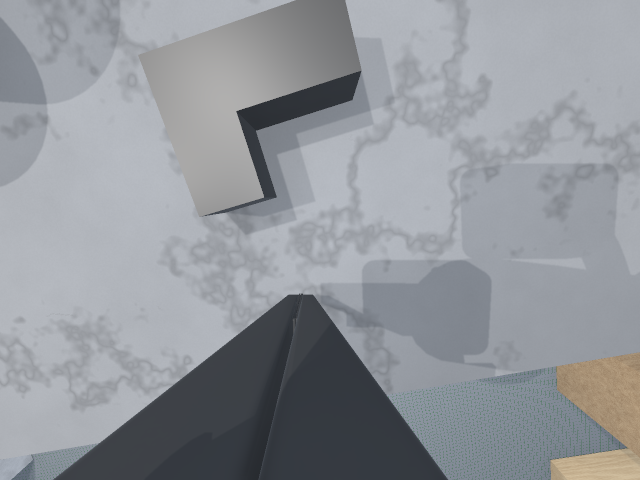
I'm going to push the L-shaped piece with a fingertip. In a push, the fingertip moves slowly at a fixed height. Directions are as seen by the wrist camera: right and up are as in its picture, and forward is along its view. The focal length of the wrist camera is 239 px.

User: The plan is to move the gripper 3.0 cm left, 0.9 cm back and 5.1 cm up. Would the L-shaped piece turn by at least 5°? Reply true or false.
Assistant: true
